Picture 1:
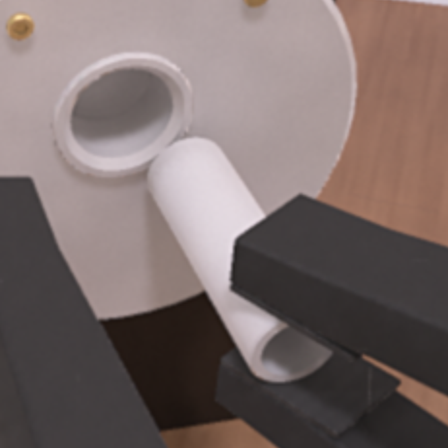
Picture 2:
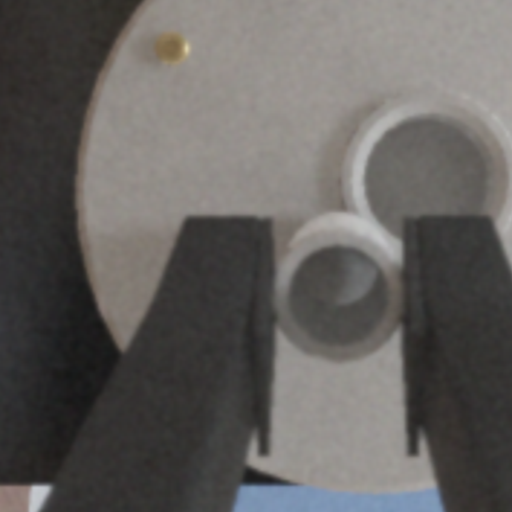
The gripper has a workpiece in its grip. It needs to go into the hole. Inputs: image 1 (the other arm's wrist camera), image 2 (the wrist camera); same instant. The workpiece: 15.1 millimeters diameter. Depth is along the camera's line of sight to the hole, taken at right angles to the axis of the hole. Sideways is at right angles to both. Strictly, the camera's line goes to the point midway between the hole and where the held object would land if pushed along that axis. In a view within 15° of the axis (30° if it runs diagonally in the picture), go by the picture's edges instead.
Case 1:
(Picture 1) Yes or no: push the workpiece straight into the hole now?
No. Swing the workpiece's rear end 2° left, pivoting on its tip. Shift the workpiece 5 mm left and 17 mm closer to the camera. Then guide it straight in.
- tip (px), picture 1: [185, 171]
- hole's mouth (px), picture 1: [124, 119]
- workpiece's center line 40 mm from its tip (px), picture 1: [271, 310]
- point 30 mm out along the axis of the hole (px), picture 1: [174, 220]
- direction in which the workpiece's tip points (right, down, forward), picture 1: [-0.18, -0.61, 0.77]
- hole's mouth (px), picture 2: [430, 180]
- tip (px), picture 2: [338, 265]
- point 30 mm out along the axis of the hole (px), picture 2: [444, 173]
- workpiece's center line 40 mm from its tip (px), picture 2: [338, 288]
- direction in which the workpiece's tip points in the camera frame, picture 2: [0.00, -0.09, 1.00]
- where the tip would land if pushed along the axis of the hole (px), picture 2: [338, 265]
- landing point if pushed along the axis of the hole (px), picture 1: [184, 168]
